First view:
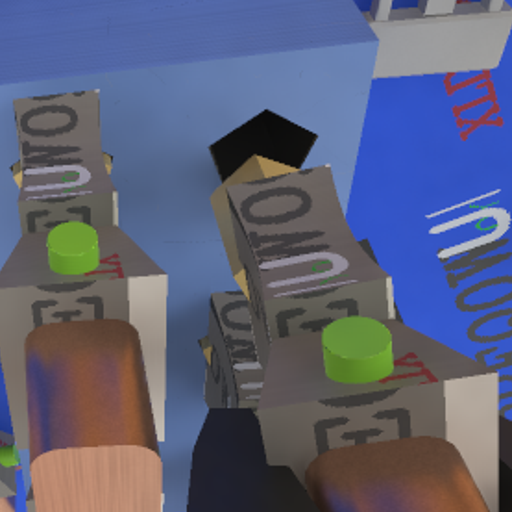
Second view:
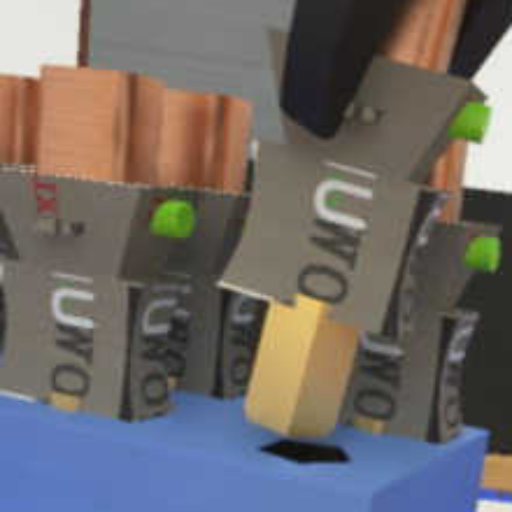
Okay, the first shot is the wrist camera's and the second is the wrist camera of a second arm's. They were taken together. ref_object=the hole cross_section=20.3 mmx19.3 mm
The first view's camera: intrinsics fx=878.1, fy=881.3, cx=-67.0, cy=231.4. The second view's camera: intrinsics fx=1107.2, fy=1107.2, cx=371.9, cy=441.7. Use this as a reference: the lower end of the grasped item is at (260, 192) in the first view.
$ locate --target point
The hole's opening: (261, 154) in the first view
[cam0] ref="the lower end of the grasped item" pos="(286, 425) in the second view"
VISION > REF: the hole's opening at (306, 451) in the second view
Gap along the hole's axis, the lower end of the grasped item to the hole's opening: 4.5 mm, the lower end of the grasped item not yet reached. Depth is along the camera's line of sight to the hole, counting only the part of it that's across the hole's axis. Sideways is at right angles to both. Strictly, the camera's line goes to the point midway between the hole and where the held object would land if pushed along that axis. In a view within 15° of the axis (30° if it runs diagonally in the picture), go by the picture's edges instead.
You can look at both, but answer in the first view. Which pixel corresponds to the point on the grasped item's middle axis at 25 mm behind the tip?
(289, 265)
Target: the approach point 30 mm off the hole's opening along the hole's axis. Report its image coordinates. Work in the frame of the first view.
(302, 258)
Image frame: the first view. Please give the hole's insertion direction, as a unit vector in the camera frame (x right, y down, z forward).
[0.04, -0.67, 0.74]
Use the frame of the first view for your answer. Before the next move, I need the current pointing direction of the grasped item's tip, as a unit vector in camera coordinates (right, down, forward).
[0.10, -0.56, 0.82]
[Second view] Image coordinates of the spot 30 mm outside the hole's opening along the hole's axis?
(321, 313)
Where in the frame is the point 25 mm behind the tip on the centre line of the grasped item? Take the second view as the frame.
(315, 315)
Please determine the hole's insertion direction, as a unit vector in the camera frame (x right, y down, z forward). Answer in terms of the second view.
[-0.12, 0.97, 0.22]
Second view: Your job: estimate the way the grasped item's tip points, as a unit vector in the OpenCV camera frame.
[-0.27, 0.93, 0.24]
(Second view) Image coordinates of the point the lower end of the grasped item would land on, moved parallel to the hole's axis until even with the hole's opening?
(284, 446)
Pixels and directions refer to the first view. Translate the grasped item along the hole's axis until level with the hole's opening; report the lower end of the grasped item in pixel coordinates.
(254, 178)
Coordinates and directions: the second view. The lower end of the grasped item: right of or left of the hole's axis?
left
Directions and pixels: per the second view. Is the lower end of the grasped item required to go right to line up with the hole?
yes
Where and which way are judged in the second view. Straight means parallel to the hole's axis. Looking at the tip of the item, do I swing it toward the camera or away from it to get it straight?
Toward
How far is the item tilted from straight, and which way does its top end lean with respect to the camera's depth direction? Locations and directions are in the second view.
2 degrees, top end toward the camera
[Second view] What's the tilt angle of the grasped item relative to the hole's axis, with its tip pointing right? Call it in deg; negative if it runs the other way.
-9
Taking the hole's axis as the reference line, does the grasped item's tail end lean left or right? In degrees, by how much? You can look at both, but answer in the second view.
9 deg right
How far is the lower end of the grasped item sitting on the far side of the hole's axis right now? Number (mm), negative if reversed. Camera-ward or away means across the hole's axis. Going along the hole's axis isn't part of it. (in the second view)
+3.3
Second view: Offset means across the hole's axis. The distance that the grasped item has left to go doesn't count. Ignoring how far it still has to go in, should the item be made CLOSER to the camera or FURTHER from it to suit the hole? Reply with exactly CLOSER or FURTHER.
CLOSER
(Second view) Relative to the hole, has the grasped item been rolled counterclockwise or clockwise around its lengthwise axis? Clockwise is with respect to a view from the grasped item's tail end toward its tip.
counterclockwise
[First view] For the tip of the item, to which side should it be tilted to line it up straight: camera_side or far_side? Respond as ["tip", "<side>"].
["tip", "camera_side"]
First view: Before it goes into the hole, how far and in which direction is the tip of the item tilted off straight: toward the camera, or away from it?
9° away from the camera
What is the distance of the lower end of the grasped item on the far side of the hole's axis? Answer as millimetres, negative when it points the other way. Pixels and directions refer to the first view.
+5.3
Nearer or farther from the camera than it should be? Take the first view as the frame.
farther
